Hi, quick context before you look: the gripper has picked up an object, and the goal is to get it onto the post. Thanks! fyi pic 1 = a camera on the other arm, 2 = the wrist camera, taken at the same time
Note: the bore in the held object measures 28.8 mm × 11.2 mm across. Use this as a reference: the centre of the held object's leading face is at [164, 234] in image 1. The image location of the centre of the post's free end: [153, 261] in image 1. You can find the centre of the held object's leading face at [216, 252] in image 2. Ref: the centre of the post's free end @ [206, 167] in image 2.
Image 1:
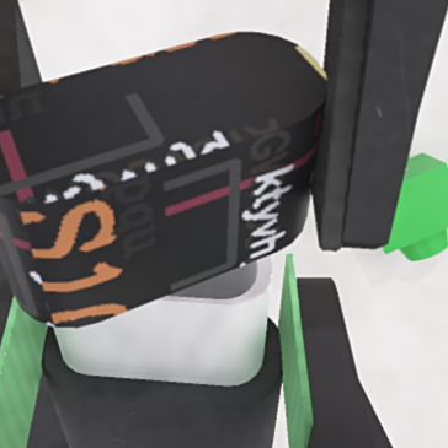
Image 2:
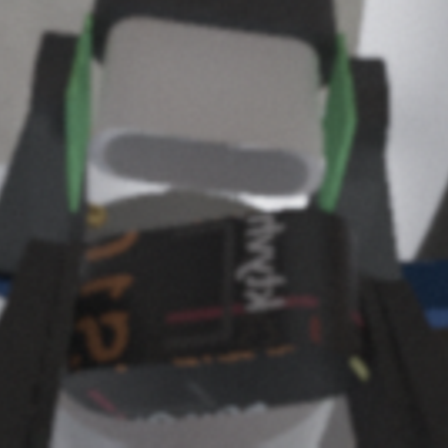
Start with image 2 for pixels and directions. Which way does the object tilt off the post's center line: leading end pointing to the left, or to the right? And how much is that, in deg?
left, 0.2°

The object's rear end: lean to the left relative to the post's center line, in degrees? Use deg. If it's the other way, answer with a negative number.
-0.2

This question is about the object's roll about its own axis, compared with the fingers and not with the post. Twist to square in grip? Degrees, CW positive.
+29.9°

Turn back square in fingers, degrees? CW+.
+29.9°

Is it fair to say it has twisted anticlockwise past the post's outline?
Yes

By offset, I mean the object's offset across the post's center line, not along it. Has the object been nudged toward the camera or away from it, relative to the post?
Away from it

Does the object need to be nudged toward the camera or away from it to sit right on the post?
Toward it

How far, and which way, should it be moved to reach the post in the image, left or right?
1.7 mm left

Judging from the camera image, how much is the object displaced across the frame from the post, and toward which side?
1.7 mm toward the right

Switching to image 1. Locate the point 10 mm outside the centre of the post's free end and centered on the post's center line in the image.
[148, 206]

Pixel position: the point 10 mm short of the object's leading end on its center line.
[159, 169]

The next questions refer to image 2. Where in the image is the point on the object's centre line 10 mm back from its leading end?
[213, 325]

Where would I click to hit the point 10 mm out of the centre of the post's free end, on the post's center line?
[202, 234]

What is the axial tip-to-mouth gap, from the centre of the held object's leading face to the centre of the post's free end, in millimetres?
9.9 mm

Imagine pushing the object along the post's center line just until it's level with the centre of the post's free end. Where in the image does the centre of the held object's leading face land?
[219, 187]

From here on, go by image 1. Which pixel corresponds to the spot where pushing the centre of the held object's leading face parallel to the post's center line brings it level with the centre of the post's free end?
[168, 289]

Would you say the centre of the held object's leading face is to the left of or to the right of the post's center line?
right
